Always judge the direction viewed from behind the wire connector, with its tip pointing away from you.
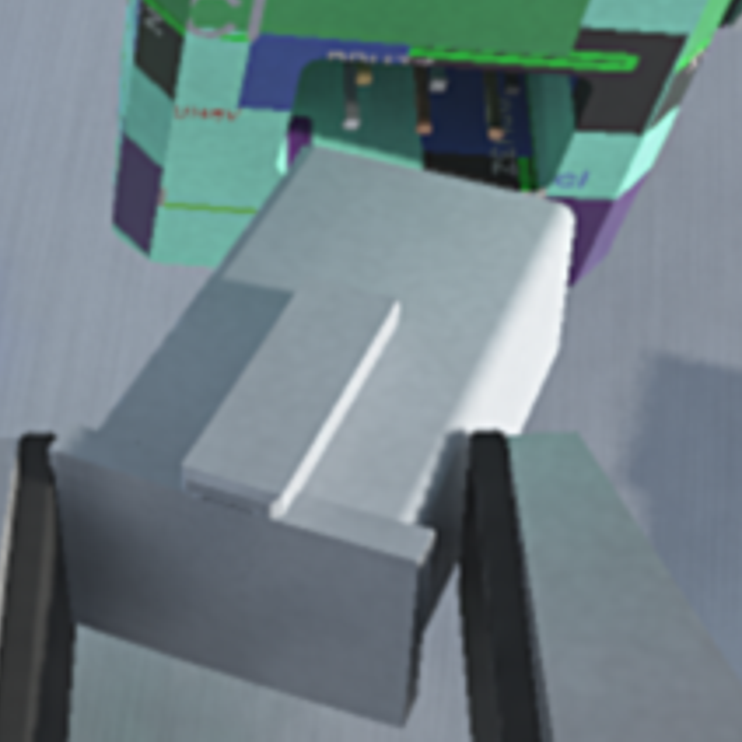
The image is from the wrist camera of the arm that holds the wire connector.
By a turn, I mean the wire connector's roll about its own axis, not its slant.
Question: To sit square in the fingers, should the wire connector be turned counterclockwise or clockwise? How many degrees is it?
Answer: Counterclockwise, 2°
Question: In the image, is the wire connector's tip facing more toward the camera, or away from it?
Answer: Away
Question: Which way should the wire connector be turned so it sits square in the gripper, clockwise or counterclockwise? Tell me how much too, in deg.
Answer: Counterclockwise, 2°
